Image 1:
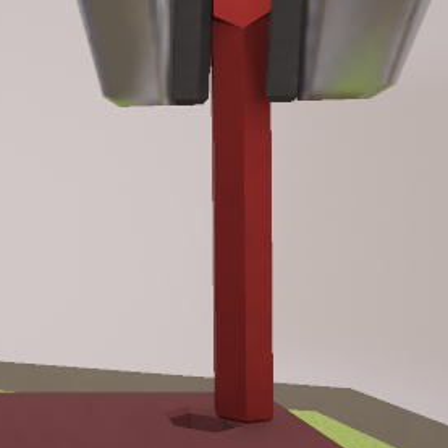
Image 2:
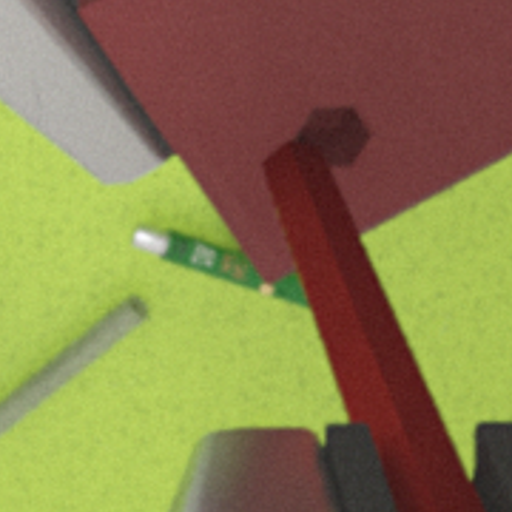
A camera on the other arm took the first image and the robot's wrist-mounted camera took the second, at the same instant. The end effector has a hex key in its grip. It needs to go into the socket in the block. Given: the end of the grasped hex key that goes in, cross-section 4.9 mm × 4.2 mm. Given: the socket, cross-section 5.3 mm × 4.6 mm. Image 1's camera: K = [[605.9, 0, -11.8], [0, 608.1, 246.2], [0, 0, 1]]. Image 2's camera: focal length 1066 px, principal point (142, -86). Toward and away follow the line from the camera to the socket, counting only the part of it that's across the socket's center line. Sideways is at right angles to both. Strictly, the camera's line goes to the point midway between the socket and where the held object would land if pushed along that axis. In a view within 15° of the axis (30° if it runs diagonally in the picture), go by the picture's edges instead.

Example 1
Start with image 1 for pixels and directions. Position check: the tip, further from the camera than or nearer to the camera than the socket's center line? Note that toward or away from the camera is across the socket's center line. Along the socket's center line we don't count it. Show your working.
Image 1: tip at (242, 415), socket at (201, 418)
Image 2: tip at (293, 166), socket at (335, 141)
Let g be the gap along the axis, d the offset away from image 1's camera, and s the offset to the right in image 1
s ≈ 3.1 mm
In image 1 it looks 0.6 mm out along the axis: 0.95 g + 0.31 d - 0.01 s = 0.6
In image 2 it looks 0.5 mm out along the axis: 0.54 g + 0.82 d - 0.2 s = 0.5
Solving: g = 0.3 mm, d = 1.2 mm
Answer: further
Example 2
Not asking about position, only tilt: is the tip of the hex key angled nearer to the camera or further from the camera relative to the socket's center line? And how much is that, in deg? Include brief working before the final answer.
If it were straight, the hex key would be seen about 72° from end-on
It's seen about 74° from end-on
Its back end leans 74 - 72 = 2° further from the camera, so its tip points nearer to the camera
Answer: nearer, 2°
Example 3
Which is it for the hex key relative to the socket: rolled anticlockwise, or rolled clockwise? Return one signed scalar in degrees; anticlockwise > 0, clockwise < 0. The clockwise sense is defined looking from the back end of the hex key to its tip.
-16
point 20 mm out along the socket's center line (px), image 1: (206, 171)
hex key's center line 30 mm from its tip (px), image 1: (239, 44)
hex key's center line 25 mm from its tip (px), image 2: (407, 455)
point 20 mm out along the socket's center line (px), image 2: (420, 338)
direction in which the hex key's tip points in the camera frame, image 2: [-0.08, -0.33, 0.94]
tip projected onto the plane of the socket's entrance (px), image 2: (293, 164)
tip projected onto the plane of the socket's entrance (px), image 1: (242, 418)
